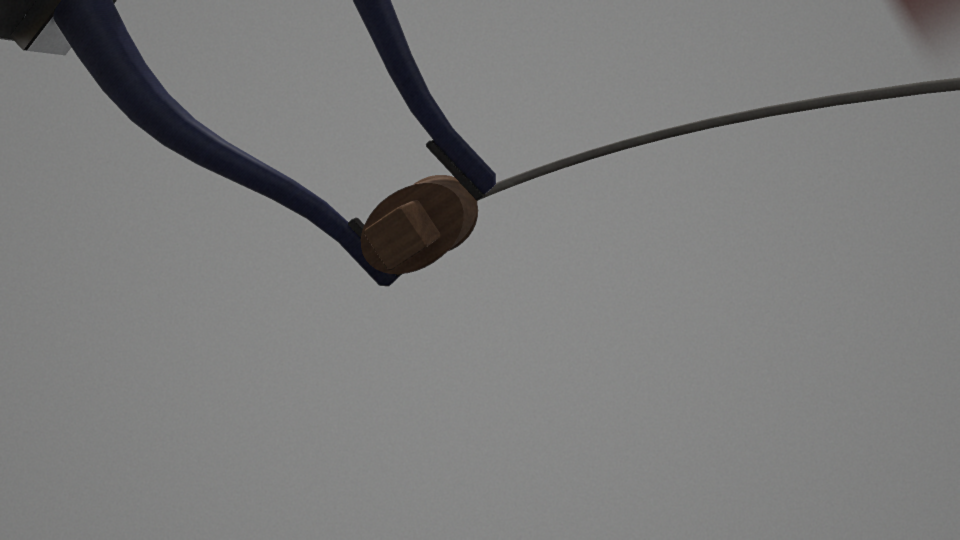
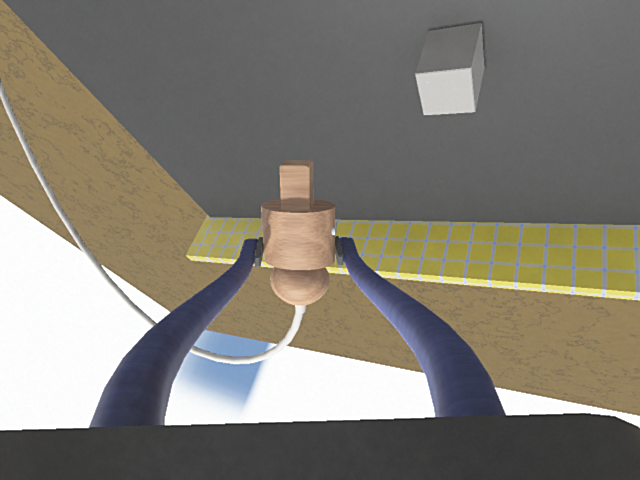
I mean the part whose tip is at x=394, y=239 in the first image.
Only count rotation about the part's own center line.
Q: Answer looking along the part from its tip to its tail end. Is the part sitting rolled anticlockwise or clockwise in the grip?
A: Clockwise
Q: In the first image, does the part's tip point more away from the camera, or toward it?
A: Toward
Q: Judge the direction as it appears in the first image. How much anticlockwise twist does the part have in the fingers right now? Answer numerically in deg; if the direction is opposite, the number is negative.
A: -10
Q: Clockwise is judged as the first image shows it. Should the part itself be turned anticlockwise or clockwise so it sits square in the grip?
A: Anticlockwise
